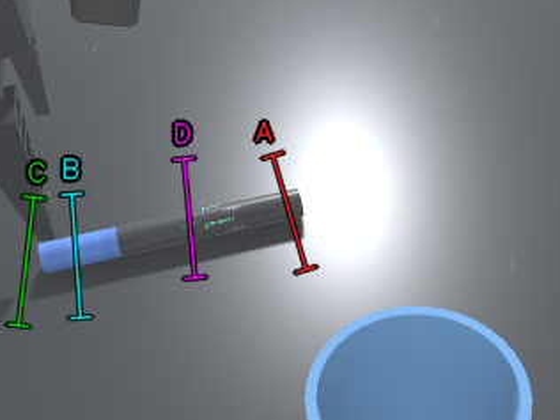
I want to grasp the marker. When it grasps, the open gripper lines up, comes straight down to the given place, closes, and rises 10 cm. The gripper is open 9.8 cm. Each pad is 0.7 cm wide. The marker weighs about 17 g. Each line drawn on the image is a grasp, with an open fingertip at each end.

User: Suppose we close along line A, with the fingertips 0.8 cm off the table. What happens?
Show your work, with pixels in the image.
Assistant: Open fingertips: (272, 155) and (306, 269)
Way in: clear.
The fingers overlap it by 0.8 cm from their tips.
Width at the pads: 1.5 cm
Once gripped, the pads press on it about 5° from head-on.
Weight: about 17 g
Center of mass: (174, 229), 6.3 cm horizontally from the middle of where it's gripped
The pads can hold that.
Answer: It's held firmly, and lifts cleanly.
